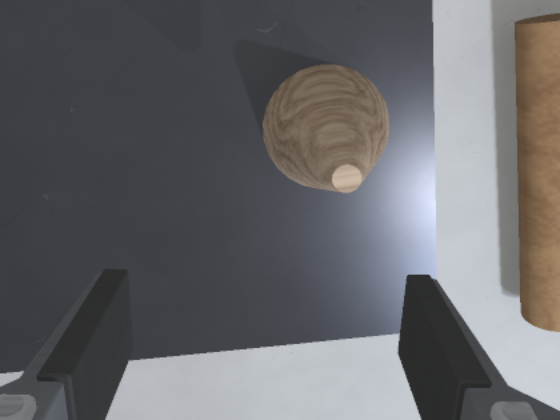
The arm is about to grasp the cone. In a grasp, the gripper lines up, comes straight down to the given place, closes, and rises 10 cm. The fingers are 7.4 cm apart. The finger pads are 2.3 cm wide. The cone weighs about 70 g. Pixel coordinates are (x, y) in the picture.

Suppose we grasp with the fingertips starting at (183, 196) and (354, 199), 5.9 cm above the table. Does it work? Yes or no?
No
